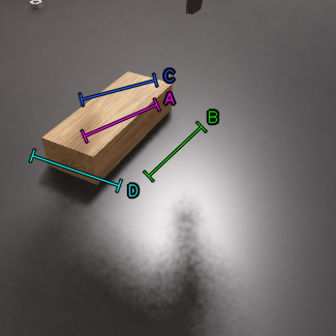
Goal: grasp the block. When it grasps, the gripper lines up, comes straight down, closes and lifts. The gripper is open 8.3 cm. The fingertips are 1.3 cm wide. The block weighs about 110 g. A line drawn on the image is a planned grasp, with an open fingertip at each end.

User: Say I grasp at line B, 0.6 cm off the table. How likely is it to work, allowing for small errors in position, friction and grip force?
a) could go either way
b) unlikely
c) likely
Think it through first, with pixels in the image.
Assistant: Open fingertips: [148, 176] and [201, 126]
Way in: clear.
Between the pads: nothing. They close 2.8 cm to the side of it.
Answer: b
